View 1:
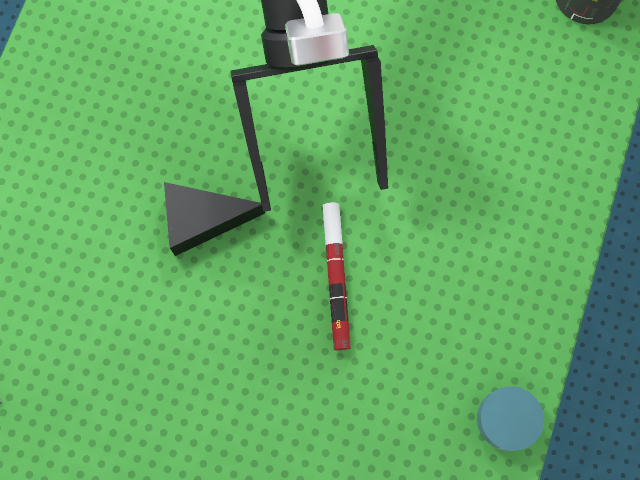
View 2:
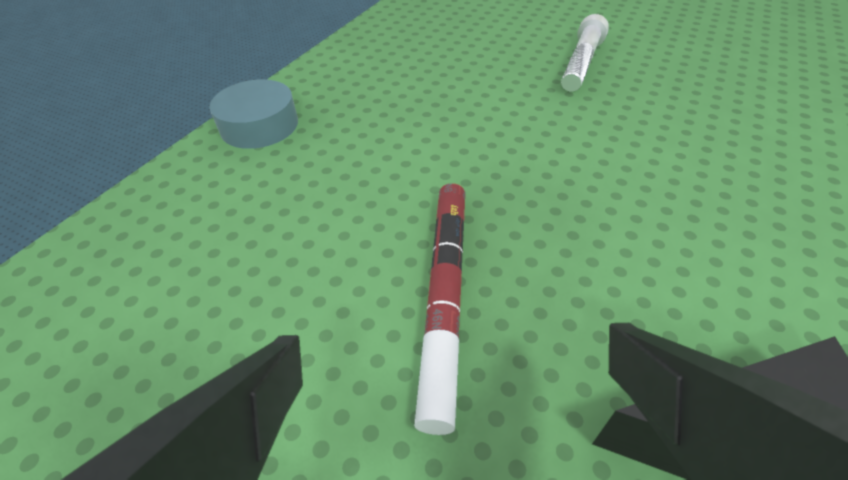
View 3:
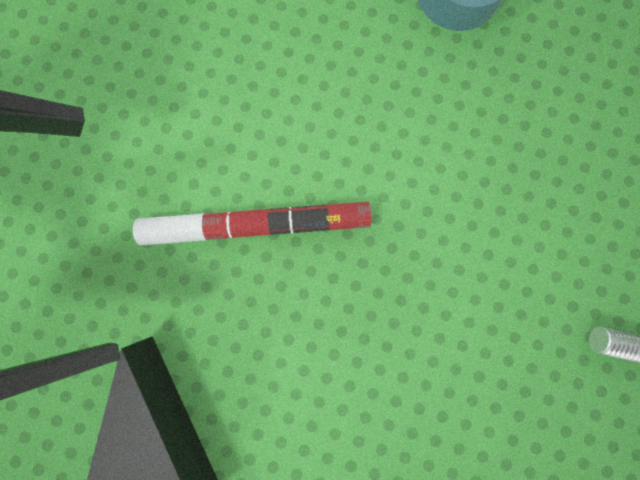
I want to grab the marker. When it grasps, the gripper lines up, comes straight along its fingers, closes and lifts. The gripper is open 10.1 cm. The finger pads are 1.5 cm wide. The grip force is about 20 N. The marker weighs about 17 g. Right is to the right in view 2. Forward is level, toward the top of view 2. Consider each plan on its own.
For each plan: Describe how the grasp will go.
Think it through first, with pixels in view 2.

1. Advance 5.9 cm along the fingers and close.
Open fingertips: (334, 309) and (556, 301)
Their height above the table: 2.0 cm
Way in: clear.
The fingers overlap it by 0.2 cm from their tips.
They meet a corner or a slope.
That's too steep for friction to hold.
Answer: It slips out of the fingers as they lift.

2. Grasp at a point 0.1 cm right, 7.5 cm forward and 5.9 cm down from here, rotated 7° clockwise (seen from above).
Open fingertips: (355, 274) and (544, 286)
Their height above the table: -0.1 cm
Way in: a finger hits the table at (549, 309).
Answer: A finger hits the table on the way in.

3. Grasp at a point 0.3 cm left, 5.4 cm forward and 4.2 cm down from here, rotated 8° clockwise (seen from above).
Open fingertips: (337, 285) and (549, 302)
Their height above the table: 1.7 cm
Way in: clear.
The fingers overlap it by 0.8 cm from their tips.
Width at the pads: 1.4 cm
Once gripped, the pads press on it about 15° from head-on.
Weight: about 17 g
Center of mass: (445, 287)
The pads can hold that.
Answer: It's held firmly, and lifts cleanly.

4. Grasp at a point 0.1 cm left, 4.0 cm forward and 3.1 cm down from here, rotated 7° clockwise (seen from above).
Open fingertips: (333, 298) and (563, 314)
Their height above the table: 2.7 cm
Way in: clear.
Between the pads: nothing. They close 0.7 cm to the side of it.
Answer: The fingers miss it, and close on air.

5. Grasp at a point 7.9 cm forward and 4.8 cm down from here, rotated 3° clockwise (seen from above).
Open fingertips: (349, 261) and (544, 262)
Their height above the table: 1.0 cm
Way in: clear.
The fingers overlap it by 1.8 cm from their tips.
Width at the pads: 1.6 cm
Once gripped, the pads press on it about 5° from head-on.
Weight: about 17 g
Center of mass: (445, 287)
The pads can hold that.
Answer: It's held firmly, and lifts cleanly.
